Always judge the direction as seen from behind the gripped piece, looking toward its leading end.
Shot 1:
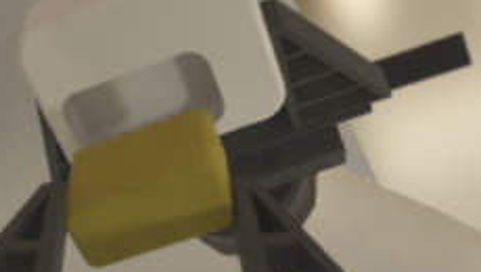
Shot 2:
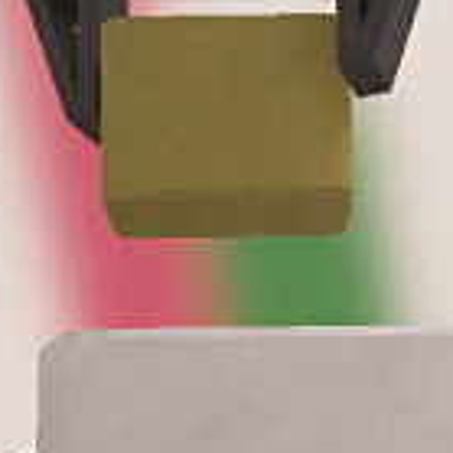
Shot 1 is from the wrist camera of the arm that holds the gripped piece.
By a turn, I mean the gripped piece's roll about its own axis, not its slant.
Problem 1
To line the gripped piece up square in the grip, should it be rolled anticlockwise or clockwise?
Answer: clockwise

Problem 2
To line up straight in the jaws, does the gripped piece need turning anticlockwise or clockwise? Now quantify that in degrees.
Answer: clockwise, 20 degrees
